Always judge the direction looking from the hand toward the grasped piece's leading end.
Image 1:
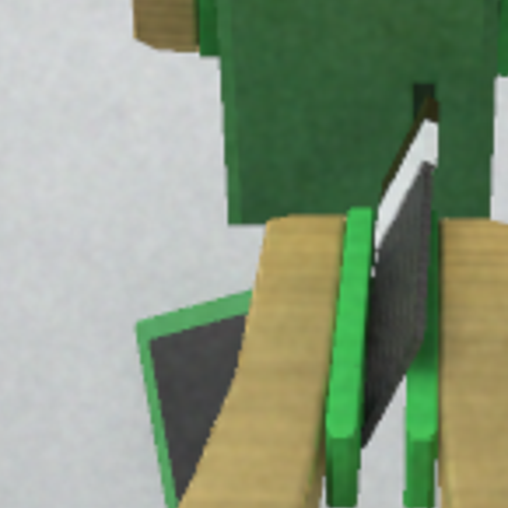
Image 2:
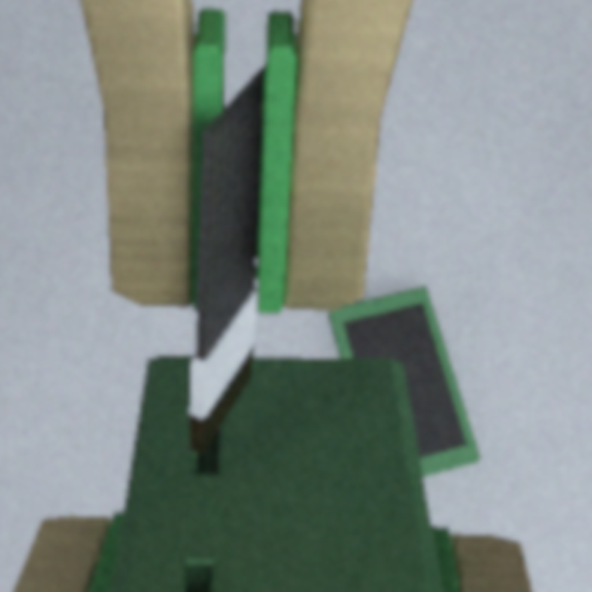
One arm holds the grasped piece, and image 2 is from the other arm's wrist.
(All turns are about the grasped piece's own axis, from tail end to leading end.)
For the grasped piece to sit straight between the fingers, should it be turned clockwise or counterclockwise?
counterclockwise
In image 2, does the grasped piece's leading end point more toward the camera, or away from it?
away
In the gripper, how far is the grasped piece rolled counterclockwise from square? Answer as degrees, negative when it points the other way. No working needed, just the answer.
-24
